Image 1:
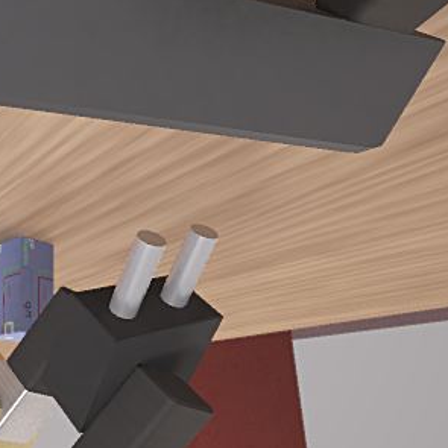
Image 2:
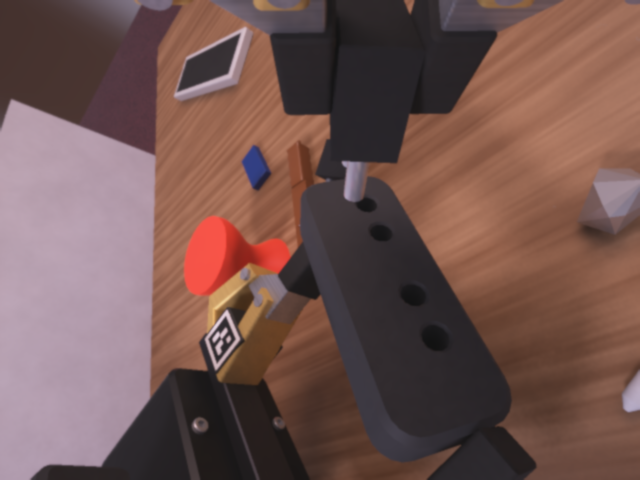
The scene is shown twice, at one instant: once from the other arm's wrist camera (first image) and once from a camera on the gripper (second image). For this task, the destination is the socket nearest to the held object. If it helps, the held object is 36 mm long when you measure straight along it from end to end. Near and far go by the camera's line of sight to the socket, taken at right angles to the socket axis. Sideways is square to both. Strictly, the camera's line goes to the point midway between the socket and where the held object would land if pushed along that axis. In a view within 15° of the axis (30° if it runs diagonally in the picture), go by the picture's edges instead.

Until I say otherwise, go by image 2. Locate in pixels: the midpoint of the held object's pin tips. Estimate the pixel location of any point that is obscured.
(352, 178)
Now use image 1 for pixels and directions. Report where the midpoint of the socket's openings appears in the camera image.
(212, 96)
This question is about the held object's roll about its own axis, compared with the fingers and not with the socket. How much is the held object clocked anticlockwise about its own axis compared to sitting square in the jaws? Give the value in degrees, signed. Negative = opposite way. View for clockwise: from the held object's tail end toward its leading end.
0
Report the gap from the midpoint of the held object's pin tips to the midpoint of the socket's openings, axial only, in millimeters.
19.5
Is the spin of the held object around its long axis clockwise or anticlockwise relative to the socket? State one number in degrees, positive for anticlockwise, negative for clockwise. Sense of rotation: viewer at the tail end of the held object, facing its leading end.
-16
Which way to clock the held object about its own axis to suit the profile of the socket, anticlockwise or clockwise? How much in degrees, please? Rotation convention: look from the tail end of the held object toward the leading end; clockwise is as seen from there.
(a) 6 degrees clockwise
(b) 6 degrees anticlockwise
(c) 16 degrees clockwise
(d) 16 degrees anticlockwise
d
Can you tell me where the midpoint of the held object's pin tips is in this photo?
(178, 234)
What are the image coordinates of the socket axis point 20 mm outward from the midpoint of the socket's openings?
(166, 204)
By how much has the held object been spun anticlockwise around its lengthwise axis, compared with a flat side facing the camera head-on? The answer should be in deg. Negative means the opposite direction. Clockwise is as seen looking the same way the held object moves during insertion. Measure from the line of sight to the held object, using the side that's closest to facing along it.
36
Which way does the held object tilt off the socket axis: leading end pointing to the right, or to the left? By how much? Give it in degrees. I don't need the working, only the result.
1 degree left
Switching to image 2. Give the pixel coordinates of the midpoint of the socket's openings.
(374, 216)
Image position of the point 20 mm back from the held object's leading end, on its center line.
(363, 102)
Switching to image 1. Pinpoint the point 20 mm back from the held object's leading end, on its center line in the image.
(137, 328)
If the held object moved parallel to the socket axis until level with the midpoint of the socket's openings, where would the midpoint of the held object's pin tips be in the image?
(230, 119)
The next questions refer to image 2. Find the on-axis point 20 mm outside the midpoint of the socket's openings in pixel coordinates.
(387, 162)
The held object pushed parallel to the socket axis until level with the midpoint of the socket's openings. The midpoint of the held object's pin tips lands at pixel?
(344, 230)
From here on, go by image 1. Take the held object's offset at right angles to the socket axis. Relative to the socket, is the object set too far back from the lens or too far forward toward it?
Too far forward toward the lens, 10.5 mm.
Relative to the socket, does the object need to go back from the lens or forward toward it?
Back from the lens, 10.5 mm.
